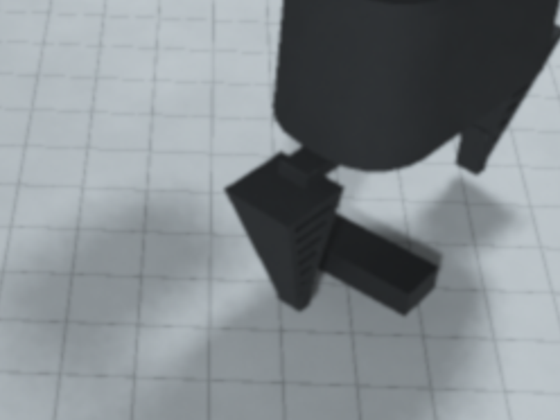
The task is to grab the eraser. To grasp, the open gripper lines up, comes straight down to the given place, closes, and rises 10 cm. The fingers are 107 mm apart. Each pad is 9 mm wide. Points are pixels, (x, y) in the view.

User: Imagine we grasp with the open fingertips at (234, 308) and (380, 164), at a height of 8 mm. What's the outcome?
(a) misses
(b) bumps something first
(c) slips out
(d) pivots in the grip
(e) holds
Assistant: e
